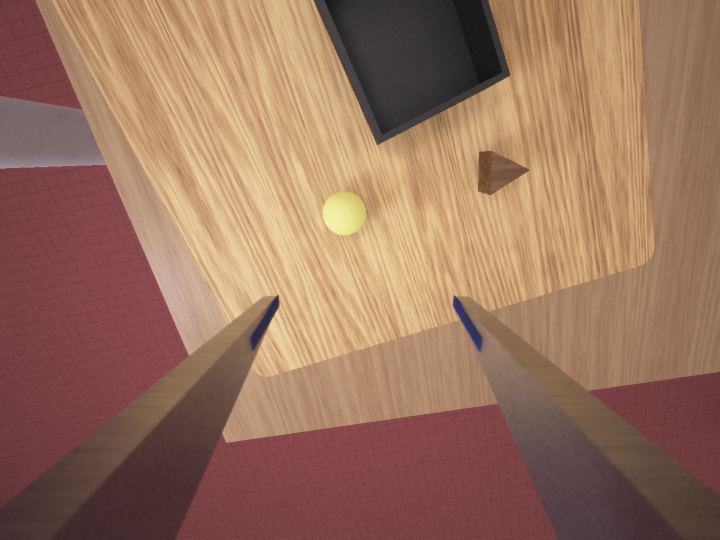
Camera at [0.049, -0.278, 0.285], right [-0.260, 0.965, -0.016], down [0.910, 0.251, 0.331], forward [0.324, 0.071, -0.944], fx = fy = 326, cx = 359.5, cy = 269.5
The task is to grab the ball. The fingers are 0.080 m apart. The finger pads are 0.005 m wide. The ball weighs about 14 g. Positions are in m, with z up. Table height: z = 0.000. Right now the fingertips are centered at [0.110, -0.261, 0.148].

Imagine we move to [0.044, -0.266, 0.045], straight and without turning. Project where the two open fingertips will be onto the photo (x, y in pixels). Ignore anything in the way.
[326, 153] and [441, 152]

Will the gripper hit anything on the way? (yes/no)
no

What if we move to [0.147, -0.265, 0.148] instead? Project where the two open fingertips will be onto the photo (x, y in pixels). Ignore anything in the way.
[257, 363] and [418, 364]

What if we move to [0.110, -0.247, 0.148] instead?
[307, 307] and [480, 307]
